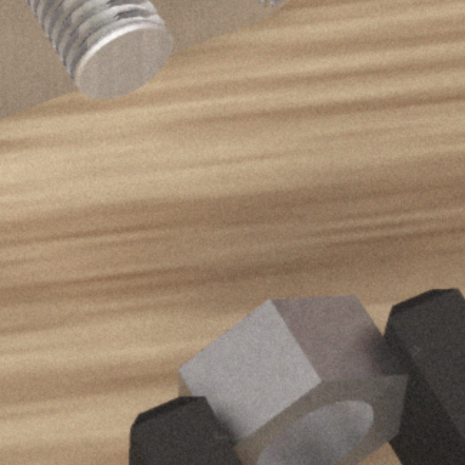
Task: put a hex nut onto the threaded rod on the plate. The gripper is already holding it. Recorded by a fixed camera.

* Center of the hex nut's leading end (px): (264,360)
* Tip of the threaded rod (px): (126,64)
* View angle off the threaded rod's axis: 57 degrees
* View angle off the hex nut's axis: 63 degrees
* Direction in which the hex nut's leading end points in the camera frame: [-0.41, -0.69, 0.60]
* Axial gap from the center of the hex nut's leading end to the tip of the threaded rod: 36.1 mm
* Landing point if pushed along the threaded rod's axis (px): (107,94)
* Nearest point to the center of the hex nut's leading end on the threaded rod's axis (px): (287,330)
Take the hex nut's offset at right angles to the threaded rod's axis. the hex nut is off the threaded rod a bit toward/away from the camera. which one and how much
away, 3.4 mm
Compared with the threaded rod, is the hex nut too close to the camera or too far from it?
Too far
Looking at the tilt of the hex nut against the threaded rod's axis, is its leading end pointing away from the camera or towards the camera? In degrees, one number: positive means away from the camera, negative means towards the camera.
+3
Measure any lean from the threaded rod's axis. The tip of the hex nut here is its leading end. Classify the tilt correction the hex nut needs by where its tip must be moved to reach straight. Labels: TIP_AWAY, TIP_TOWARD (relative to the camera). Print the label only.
TIP_TOWARD
